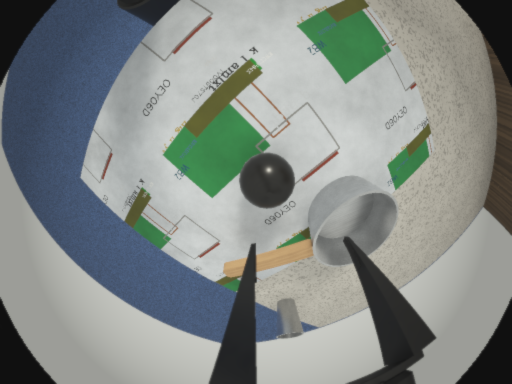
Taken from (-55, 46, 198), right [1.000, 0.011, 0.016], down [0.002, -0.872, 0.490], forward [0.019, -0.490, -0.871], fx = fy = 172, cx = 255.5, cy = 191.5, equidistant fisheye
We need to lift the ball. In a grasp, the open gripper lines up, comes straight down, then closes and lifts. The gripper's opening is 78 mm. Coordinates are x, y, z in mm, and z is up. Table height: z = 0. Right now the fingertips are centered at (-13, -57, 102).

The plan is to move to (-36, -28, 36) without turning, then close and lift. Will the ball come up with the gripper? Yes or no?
Yes

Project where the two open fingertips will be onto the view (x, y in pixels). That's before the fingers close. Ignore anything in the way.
(233, 179) and (307, 177)

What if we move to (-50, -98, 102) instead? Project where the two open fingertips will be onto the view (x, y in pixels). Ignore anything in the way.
(217, 271) and (296, 270)

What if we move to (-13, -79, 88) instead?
(255, 250) and (331, 245)

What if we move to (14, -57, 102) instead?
(289, 244) and (367, 235)

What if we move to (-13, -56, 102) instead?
(256, 244) and (343, 238)
